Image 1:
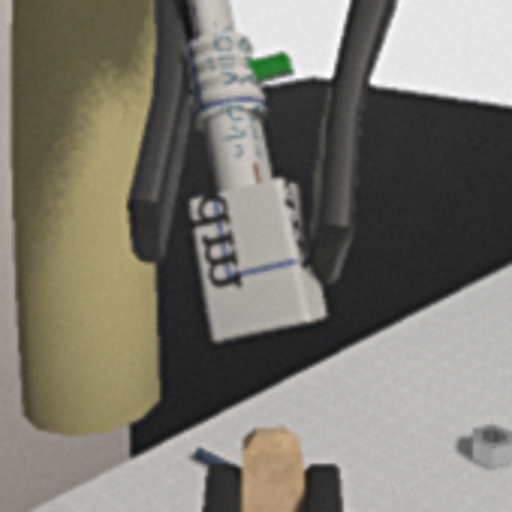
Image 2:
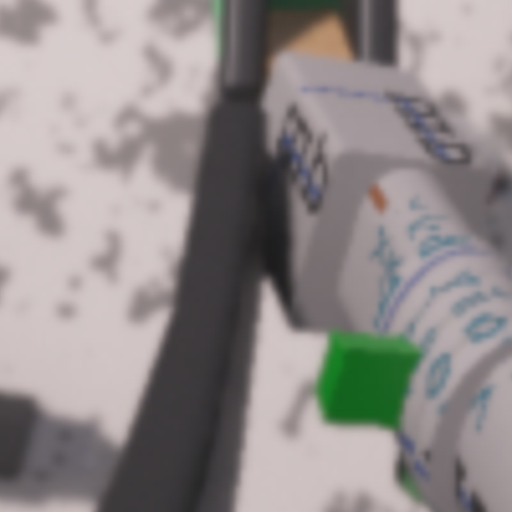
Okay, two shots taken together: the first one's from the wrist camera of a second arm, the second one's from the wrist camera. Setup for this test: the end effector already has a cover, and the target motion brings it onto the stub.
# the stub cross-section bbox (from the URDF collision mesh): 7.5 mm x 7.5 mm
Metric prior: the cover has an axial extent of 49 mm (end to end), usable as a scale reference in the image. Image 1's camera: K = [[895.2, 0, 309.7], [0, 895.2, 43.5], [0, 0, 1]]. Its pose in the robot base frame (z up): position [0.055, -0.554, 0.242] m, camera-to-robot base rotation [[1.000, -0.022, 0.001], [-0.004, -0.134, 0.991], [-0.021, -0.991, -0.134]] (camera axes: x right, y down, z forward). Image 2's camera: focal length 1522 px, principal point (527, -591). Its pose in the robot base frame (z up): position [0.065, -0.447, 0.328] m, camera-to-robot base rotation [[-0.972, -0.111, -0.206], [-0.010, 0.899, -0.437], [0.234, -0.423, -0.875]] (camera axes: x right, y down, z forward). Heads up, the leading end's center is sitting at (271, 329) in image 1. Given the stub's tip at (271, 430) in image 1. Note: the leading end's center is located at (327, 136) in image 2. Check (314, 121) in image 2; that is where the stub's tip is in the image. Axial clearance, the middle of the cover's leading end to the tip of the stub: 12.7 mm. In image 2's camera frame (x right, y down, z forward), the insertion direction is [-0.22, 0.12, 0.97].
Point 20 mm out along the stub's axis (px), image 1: (269, 268)
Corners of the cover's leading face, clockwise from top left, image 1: (210, 343), (238, 337), (328, 317), (309, 321)
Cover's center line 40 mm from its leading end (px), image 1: (215, 34)
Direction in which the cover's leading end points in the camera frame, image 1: [0.21, 0.94, -0.29]
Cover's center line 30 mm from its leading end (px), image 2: (453, 352)
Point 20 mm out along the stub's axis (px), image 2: (336, 209)
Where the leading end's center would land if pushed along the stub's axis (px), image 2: (314, 87)
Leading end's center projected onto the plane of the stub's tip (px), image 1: (273, 436)
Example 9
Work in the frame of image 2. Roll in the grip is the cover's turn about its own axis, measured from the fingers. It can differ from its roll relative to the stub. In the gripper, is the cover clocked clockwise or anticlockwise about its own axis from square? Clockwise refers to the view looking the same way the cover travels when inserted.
Clockwise
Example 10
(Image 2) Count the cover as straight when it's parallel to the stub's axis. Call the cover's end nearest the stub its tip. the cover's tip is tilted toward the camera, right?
yes
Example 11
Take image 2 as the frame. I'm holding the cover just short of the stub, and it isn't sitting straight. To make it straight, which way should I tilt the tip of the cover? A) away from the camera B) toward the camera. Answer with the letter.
A
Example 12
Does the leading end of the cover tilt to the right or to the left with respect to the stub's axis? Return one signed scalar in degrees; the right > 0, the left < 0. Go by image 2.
-8
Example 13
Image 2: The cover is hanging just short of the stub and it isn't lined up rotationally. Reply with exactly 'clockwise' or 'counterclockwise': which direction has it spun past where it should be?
clockwise
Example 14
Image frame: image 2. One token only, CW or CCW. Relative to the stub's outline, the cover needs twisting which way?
CCW
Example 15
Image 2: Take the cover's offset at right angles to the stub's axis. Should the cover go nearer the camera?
No
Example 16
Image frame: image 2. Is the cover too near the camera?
Yes
